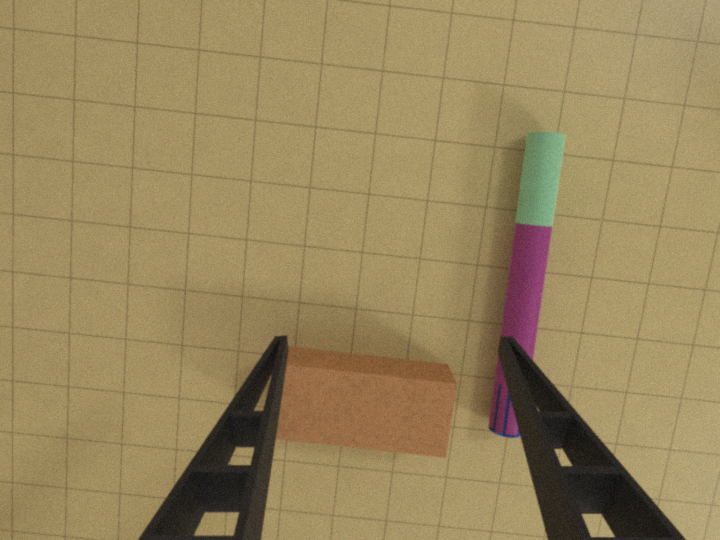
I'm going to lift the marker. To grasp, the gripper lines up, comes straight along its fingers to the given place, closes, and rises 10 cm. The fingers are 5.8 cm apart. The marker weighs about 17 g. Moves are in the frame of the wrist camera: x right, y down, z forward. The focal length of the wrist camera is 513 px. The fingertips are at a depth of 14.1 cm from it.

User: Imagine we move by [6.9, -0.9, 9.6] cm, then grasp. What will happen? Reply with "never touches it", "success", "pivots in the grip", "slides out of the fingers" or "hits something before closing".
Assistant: success

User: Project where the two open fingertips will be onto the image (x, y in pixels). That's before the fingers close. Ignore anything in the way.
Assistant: [466, 293] and [591, 293]

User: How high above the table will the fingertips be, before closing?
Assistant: 1.0 cm
